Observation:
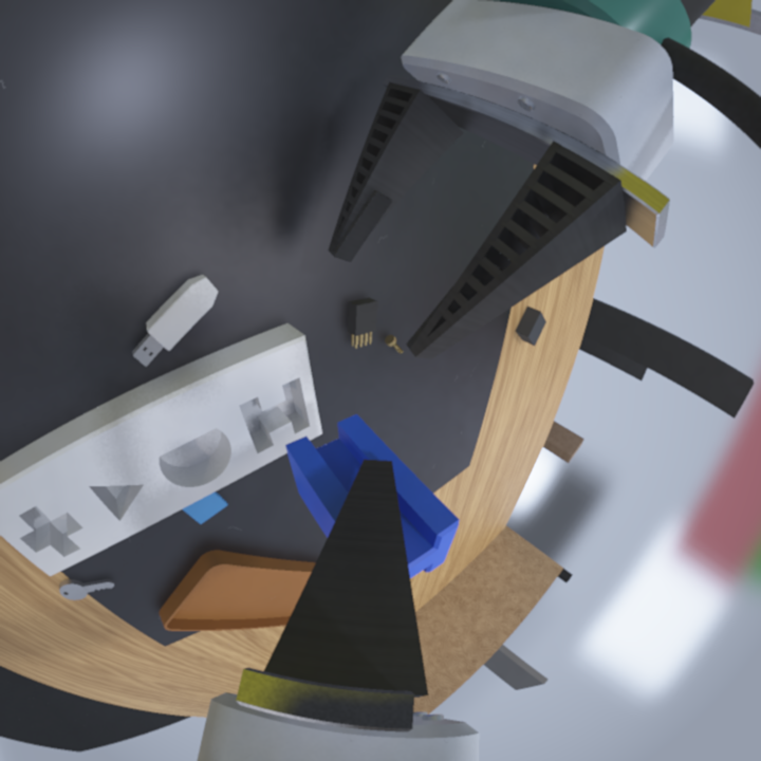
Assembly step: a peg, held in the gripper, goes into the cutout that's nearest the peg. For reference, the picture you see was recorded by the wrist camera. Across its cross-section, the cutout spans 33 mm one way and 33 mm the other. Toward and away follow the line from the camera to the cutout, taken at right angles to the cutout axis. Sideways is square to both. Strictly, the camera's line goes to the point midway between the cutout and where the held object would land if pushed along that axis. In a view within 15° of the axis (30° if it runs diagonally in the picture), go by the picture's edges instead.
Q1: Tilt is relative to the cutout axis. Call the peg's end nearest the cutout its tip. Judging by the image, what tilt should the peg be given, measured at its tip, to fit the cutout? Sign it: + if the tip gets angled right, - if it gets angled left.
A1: -6°
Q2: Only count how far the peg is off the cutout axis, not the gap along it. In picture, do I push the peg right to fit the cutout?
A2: No
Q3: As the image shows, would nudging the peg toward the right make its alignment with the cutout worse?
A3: Yes
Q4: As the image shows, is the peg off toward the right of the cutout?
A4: Yes
